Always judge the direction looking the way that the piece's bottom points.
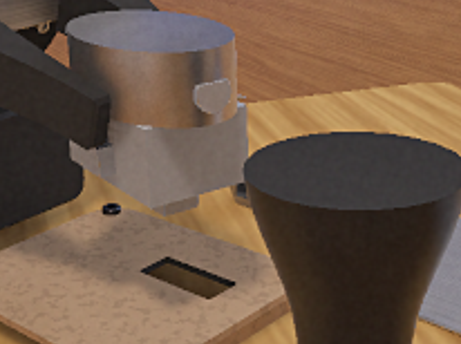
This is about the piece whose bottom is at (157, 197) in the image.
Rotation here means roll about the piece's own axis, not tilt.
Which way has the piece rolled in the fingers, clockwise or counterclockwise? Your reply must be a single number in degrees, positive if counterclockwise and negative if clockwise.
-15

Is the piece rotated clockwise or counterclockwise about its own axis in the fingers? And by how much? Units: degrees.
Clockwise, 15°
